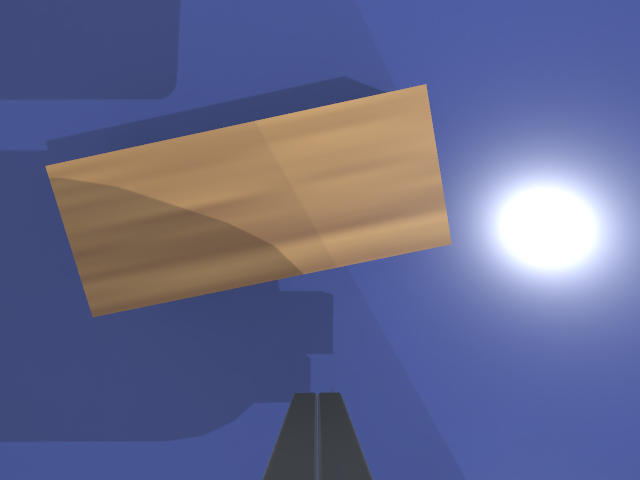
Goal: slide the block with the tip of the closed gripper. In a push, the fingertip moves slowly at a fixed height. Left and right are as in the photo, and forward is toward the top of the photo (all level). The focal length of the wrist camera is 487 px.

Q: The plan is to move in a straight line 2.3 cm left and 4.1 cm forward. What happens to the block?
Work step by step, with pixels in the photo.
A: The push goes from (317, 414) to (196, 213).
In the photo, it goes mostly up.
The center of mass is at (260, 198).
The push's line passes left of the center of mass.
Pushing up, left of the center of mass, turns it clockwise.
Answer: It slides, and turns clockwise by about 35° (seen from above).

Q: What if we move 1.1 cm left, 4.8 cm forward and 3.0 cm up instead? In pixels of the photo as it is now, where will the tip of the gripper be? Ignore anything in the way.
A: (229, 188)

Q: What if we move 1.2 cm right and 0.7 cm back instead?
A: (373, 447)

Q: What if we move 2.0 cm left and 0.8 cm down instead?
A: (225, 393)
